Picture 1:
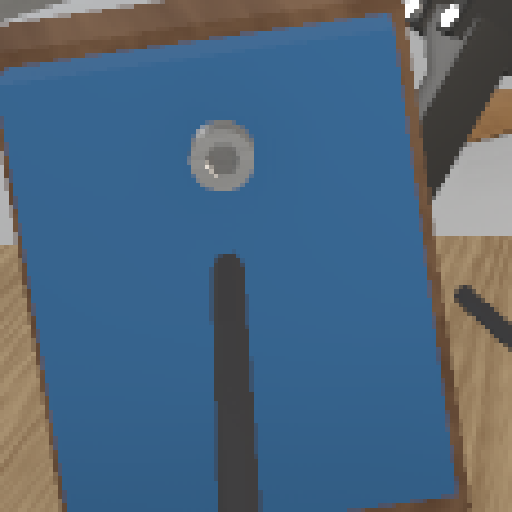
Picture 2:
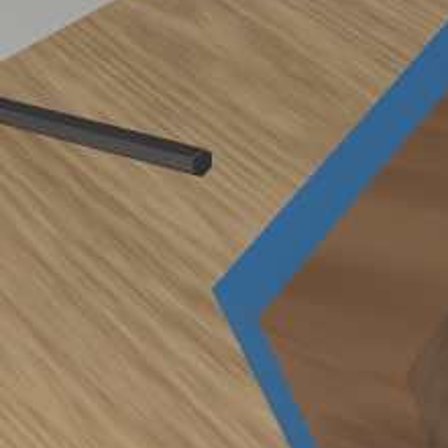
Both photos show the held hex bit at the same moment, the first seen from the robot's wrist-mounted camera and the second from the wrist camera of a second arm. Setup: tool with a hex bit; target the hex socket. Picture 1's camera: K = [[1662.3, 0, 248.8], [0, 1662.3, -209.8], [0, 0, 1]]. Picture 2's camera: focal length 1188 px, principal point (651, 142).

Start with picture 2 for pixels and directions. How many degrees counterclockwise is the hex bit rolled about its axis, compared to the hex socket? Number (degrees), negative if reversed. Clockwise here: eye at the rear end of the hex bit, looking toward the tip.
2
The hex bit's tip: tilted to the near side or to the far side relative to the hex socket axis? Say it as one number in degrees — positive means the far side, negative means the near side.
-4
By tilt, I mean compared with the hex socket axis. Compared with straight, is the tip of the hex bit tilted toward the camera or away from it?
The tip is tilted 4° toward the camera.
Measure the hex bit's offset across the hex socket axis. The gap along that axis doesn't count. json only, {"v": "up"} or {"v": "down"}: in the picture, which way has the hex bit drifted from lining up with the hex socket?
{"v": "down"}
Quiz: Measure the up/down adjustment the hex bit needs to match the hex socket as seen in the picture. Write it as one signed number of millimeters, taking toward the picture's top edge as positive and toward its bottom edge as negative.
+2.4 mm
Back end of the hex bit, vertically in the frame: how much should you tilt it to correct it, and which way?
3°, up
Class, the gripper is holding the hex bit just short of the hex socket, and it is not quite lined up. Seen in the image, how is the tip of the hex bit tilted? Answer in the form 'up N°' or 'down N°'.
up 3°
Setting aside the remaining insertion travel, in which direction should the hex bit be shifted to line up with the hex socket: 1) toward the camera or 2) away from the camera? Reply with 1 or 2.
1
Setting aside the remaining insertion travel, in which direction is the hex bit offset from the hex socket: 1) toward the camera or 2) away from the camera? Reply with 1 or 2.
2
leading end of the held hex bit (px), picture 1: (227, 266)
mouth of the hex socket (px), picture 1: (222, 160)
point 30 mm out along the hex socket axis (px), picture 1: (222, 244)
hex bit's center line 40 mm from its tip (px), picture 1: (236, 458)
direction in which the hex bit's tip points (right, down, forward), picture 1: [-0.04, -0.20, 0.98]
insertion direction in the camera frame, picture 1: [-0.02, -0.12, 0.99]
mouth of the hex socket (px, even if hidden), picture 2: (358, 195)
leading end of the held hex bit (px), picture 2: (203, 163)
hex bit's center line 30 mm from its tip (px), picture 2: (46, 122)
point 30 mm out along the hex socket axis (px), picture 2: (172, 133)
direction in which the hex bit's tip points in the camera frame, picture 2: [0.90, 0.19, -0.38]
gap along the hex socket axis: 26.5 mm
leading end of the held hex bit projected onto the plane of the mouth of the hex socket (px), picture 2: (366, 217)
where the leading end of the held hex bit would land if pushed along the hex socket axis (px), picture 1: (226, 189)
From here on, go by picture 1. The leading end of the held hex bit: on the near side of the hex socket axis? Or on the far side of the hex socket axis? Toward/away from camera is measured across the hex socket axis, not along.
far side
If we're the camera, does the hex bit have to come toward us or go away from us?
toward us
